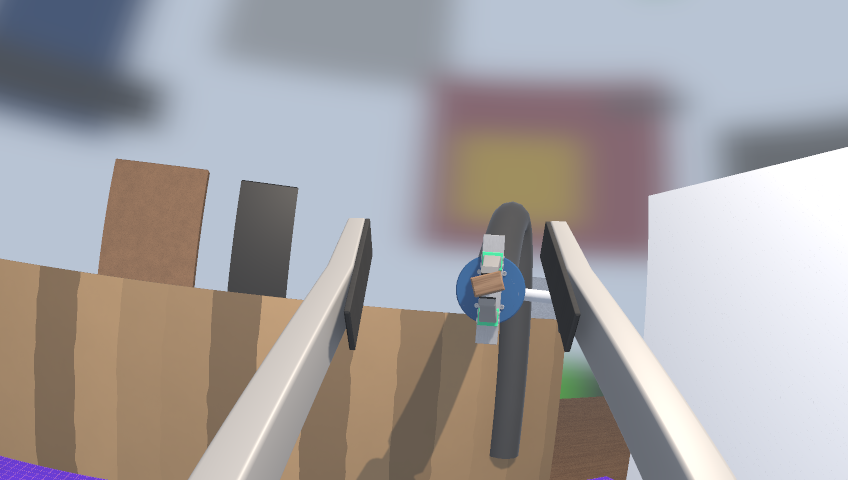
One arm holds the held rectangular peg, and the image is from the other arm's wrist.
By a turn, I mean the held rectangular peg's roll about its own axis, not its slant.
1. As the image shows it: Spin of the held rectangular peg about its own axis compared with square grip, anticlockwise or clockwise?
Anticlockwise

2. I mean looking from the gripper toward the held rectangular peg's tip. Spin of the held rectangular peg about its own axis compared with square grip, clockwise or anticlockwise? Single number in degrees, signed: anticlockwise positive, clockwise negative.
-18

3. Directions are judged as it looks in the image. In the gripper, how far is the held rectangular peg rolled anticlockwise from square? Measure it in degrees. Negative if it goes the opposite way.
+18

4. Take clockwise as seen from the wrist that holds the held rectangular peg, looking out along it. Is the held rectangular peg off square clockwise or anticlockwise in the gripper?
Clockwise
